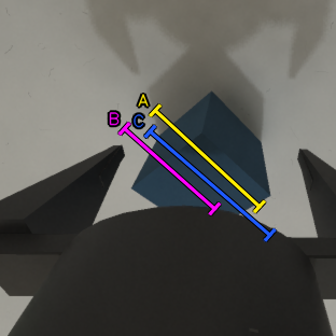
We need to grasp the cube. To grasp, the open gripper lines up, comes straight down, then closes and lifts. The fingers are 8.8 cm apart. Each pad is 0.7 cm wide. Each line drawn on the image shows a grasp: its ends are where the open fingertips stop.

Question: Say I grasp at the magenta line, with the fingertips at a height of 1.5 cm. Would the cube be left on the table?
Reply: No
